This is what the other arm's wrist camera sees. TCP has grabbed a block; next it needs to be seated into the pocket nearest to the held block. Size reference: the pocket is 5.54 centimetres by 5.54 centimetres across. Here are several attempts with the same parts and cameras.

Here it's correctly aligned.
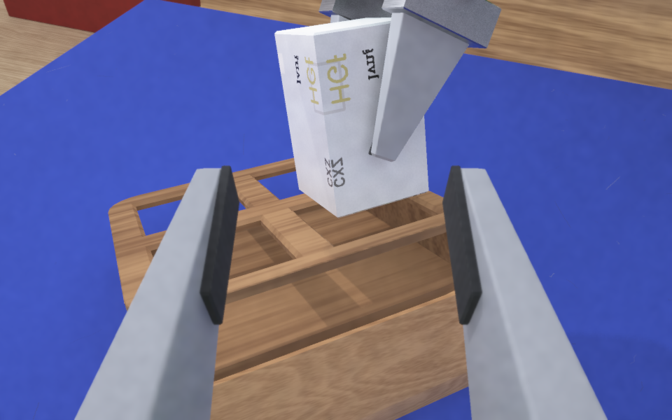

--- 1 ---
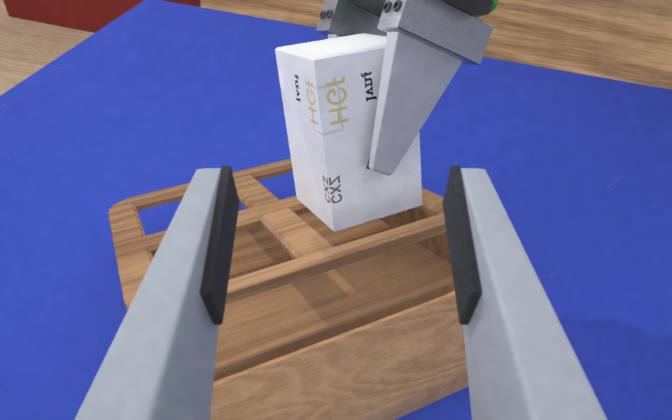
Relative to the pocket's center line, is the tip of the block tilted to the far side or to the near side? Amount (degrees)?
3 degrees to the far side
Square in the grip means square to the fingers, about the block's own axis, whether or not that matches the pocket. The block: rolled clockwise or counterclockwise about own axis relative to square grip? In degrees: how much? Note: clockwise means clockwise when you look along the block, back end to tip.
0 degrees
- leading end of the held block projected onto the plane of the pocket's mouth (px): (357, 205)

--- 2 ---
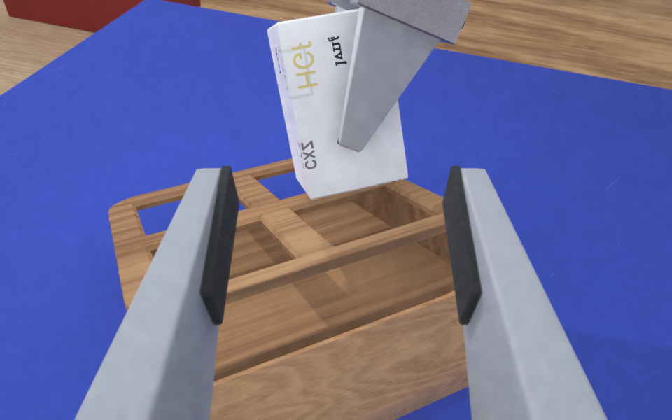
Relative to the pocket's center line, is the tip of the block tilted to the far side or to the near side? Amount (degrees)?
5 degrees to the near side
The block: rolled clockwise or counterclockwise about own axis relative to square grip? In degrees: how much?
4 degrees counterclockwise
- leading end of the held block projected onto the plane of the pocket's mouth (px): (351, 203)

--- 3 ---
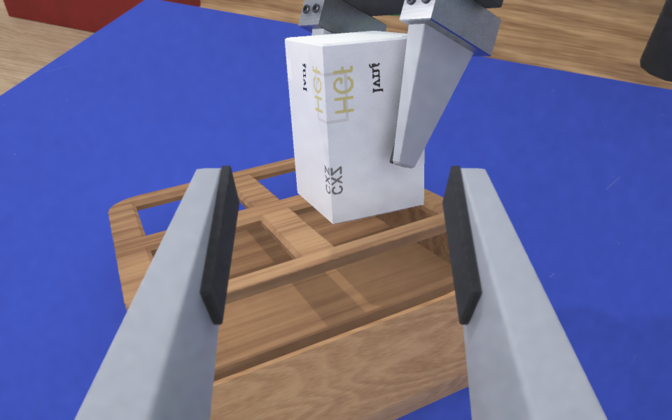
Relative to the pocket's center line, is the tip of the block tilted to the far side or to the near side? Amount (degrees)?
0 degrees
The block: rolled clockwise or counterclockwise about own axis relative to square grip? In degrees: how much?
16 degrees clockwise
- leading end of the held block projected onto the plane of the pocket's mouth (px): (358, 207)

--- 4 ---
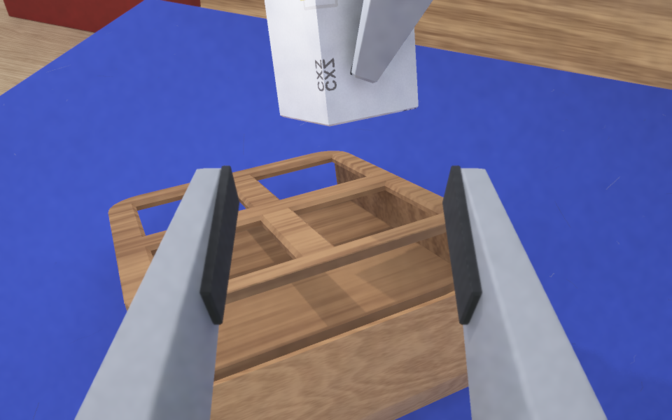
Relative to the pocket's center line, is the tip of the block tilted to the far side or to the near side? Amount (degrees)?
3 degrees to the near side
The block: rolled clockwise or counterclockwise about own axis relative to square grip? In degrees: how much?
12 degrees counterclockwise
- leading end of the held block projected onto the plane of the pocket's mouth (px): (358, 206)

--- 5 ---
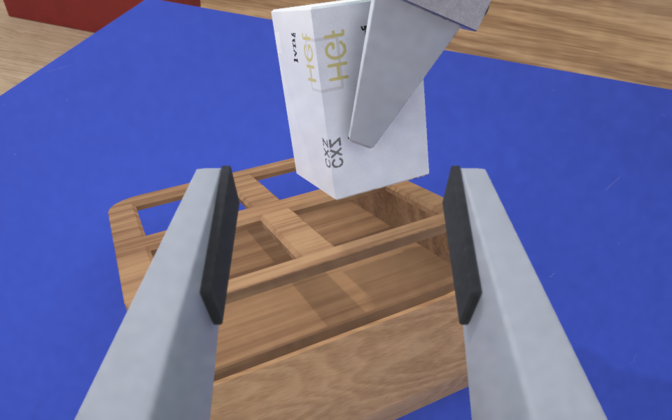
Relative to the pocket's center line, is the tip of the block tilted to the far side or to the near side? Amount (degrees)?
0 degrees
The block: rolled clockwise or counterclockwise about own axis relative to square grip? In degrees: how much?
20 degrees counterclockwise
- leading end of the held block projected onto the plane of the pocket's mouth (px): (364, 211)
